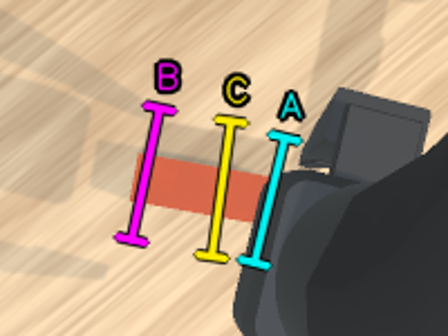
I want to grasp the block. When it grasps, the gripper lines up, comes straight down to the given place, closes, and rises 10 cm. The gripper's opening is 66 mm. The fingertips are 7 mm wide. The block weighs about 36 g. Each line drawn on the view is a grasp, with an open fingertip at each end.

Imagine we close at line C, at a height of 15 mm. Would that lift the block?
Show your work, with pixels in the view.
Open fingertips: (211, 256) and (231, 121)
Way in: clear.
The fingers overlap it by 11 mm from their tips.
Width at the pads: 22 mm
Once gripped, the pads press on it head-on.
Weight: about 36 g
Center of mass: (200, 189), 10 mm horizontally from the middle of where it's gripped
The pads can hold that.
Answer: Yes.
